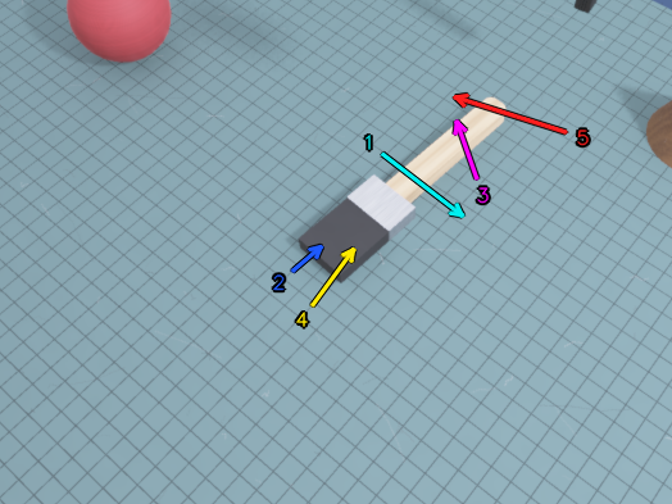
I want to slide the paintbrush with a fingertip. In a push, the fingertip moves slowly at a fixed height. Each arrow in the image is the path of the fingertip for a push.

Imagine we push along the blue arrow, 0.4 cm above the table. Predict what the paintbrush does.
It slides along with almost no turn.
